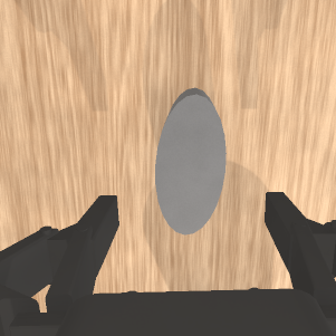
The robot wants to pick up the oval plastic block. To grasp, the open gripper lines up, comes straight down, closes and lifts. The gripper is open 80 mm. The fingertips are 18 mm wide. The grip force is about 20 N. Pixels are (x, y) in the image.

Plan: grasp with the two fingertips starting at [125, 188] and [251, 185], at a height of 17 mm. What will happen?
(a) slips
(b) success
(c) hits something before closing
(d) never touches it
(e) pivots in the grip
b
